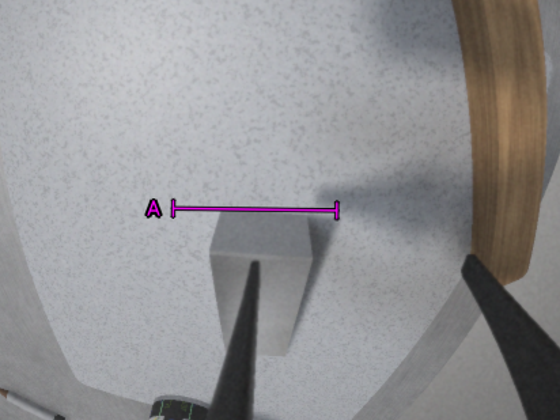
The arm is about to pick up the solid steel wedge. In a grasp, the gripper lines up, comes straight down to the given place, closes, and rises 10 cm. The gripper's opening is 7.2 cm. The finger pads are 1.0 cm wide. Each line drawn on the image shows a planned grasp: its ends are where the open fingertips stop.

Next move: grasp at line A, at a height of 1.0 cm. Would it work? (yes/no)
no
